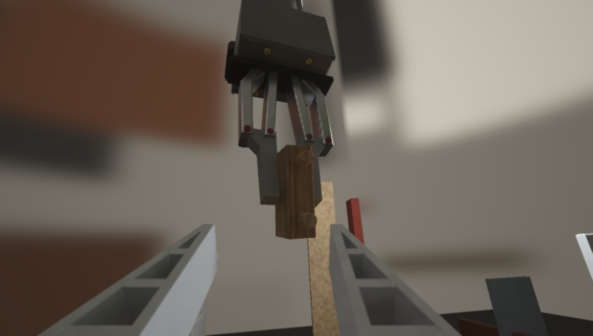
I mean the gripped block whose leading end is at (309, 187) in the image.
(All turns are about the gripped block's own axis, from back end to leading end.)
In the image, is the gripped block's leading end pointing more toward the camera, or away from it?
toward
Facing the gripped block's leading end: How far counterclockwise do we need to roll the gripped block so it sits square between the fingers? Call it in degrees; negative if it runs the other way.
-4
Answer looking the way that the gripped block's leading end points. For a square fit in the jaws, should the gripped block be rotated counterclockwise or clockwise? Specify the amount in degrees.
counterclockwise, 4 degrees
